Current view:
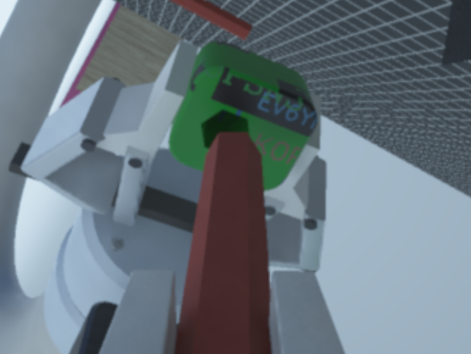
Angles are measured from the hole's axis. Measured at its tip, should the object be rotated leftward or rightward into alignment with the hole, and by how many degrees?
Leftward, 2°
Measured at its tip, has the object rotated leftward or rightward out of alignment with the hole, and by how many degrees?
Rightward, 2°
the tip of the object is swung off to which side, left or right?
right
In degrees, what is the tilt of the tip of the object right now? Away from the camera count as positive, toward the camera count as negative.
+6°
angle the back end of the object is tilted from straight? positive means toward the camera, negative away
+6°
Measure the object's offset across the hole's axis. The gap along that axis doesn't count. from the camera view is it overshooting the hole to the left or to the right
to the right
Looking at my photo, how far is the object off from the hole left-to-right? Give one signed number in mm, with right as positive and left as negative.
+1.9 mm
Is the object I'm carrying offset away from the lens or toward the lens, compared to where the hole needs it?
It's offset toward the lens.
